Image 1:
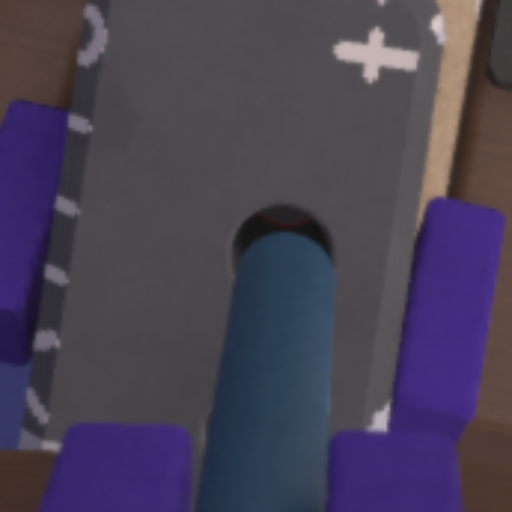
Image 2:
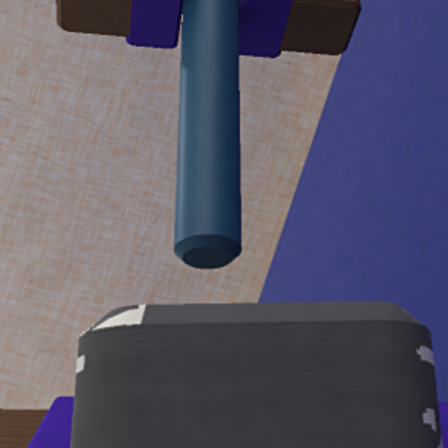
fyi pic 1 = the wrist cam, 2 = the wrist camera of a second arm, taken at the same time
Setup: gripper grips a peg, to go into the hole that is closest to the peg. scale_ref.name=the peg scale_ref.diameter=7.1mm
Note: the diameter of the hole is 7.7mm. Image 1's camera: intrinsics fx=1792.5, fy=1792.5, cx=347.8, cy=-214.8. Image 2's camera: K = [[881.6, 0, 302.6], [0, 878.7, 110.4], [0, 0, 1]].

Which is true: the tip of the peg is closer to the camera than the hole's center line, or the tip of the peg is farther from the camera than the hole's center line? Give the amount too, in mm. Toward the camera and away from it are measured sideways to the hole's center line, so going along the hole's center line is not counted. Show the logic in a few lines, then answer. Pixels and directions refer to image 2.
Image 2: tip at (207, 258), hole at (211, 363)
Image 1: tip at (285, 275), hole at (280, 256)
Let g be the gap along the axis, d the offset away from image 2's camera, and s the offset to the right in image 2
s ≈ -0.5 mm
In image 2 it looks 10.5 mm out along the axis: 0.98 g - 0.21 d = 10.5
In image 1 it looks 1.3 mm out along the axis: 0.24 g + 0.97 d - 0.03 s = 1.3
Solving: g = 10.4 mm, d = -1.3 mm
Answer: 1.3 mm closer
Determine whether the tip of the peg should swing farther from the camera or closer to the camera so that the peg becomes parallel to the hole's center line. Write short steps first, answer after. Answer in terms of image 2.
Tip at (207, 258)
30 mm back along its center line: (210, 38)
If it were straight, that would be at (210, 18)
The difference has a component of 18.9 px farther from the camera
At about 4.55 px/mm, that's 18.9 / 4.55 = 4.2 mm
Its back end leans asin(4.2 / 30) = 8° that way, so its tip points closer to the camera
Answer: Farther
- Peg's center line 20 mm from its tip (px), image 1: (271, 406)
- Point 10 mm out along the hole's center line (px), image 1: (276, 291)
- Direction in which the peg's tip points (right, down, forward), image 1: [0.01, -0.13, 0.99]
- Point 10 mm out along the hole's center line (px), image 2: (212, 266)
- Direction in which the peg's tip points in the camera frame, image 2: [0.05, 0.81, -0.59]
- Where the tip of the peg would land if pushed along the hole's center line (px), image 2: (206, 360)
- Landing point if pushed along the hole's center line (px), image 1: (288, 240)
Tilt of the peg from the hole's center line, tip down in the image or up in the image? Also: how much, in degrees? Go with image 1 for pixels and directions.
8° up
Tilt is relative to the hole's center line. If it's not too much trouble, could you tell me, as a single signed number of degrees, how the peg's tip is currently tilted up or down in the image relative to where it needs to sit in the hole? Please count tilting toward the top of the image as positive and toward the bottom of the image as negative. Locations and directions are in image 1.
+8°
